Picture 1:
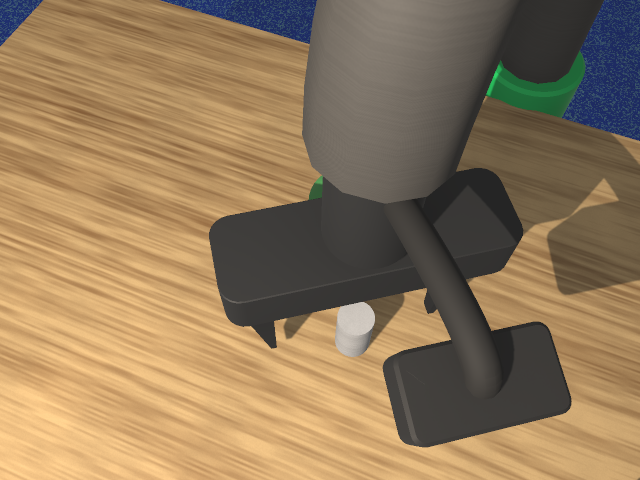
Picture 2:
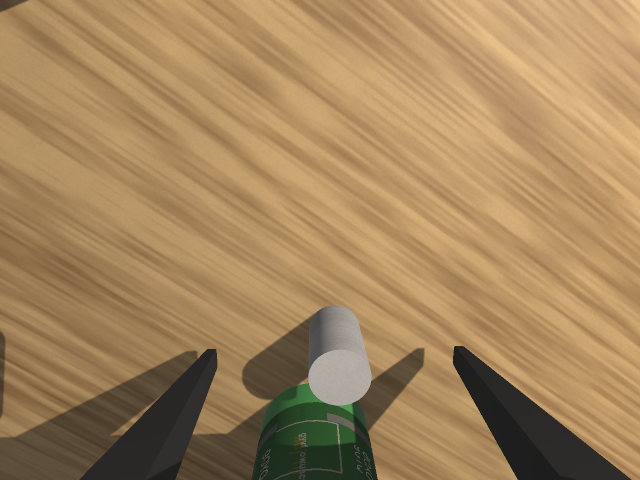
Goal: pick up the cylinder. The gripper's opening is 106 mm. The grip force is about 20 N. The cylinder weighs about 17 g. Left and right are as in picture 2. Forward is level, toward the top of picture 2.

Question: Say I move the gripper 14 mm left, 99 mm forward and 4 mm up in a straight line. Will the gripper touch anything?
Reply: No.
